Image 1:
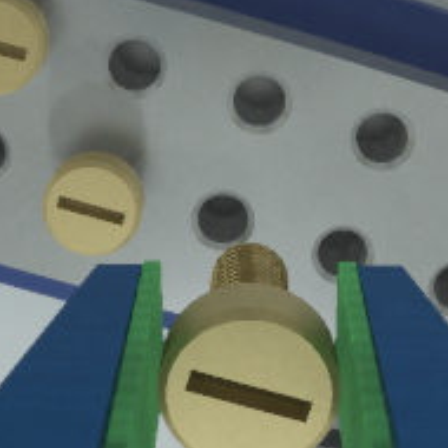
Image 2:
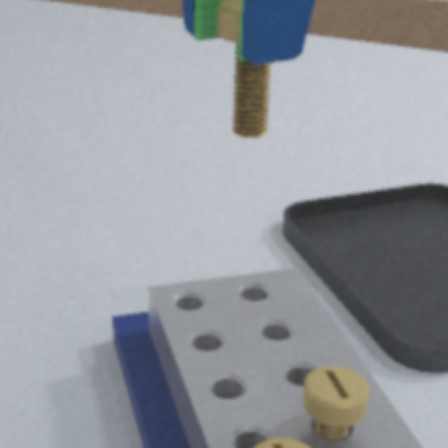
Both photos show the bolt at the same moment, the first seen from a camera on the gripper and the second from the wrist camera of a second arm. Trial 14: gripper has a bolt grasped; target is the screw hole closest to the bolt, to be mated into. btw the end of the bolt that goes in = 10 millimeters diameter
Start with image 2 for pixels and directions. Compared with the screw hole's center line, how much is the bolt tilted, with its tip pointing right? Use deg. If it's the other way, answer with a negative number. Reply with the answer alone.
0
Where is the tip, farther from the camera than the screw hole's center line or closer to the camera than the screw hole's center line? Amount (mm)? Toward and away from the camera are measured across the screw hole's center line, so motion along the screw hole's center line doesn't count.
Farther, 0.5 mm
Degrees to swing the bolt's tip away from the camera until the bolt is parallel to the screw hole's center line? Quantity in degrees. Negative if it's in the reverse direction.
0
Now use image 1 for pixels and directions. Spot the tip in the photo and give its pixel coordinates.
[249, 276]
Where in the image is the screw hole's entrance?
[259, 102]
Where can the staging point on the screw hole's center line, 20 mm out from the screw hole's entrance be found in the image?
[260, 126]
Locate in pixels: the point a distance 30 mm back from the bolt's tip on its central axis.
[249, 378]
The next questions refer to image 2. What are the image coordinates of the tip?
[249, 132]
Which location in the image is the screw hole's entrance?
[227, 385]
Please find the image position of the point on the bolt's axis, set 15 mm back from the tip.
[252, 78]
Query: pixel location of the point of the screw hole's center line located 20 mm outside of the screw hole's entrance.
[228, 334]
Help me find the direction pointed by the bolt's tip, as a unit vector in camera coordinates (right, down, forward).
[-0.01, 0.88, 0.47]
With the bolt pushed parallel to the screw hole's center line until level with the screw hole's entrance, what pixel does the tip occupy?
[239, 385]
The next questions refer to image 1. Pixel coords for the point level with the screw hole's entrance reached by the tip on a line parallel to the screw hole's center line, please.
[250, 119]
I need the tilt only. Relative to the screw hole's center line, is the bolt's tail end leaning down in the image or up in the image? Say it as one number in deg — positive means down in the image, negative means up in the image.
0
